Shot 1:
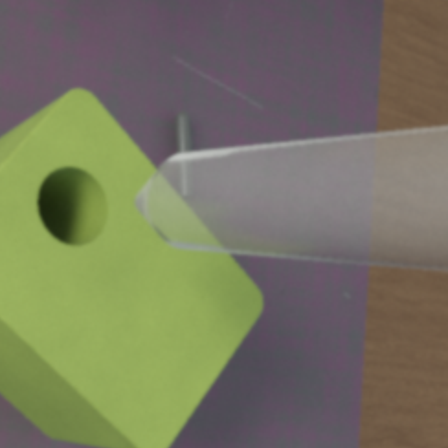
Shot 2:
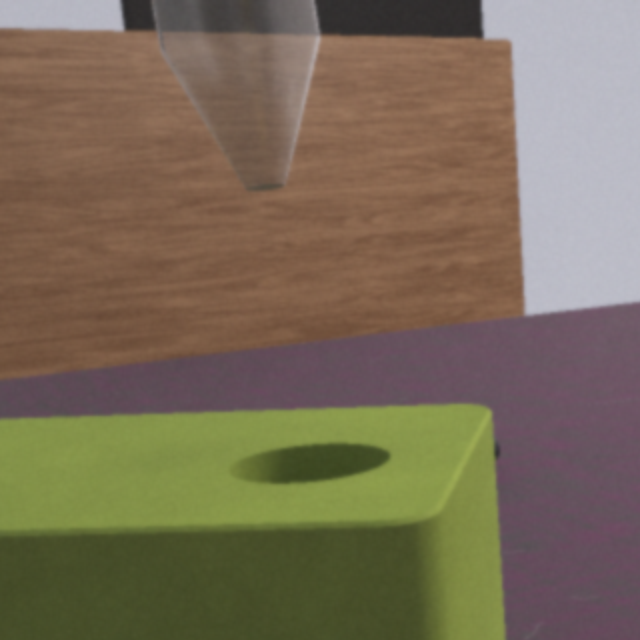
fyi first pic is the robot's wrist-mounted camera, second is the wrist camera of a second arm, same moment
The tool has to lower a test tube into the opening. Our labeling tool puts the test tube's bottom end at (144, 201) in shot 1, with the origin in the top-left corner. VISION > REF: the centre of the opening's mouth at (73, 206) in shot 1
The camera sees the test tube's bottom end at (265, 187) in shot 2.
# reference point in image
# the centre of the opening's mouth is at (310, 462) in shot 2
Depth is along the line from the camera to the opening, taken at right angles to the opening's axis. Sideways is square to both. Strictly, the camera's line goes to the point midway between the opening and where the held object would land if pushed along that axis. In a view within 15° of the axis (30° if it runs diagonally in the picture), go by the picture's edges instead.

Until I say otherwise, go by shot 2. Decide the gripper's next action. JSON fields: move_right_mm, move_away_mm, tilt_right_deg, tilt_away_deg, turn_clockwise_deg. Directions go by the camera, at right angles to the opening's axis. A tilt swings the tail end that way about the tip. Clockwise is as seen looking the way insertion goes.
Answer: {"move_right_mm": 2.0, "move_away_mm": -4.8, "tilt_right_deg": 4, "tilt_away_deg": -9, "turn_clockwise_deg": 0}

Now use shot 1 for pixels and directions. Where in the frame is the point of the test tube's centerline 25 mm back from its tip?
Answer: (211, 201)

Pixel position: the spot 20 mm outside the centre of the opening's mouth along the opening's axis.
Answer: (111, 191)

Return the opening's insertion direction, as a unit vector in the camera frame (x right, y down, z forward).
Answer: [-0.50, 0.01, 0.87]

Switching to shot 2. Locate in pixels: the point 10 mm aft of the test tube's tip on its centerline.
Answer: (252, 106)

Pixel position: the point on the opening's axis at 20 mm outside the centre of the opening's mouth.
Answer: (294, 307)

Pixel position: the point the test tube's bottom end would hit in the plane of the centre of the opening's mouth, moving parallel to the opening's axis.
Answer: (294, 455)

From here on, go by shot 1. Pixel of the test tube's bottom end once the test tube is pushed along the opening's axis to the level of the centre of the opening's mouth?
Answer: (72, 226)

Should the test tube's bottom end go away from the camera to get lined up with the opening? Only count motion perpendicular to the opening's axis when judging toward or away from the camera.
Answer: Yes

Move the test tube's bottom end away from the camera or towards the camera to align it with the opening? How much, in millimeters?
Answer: 2.2 mm away
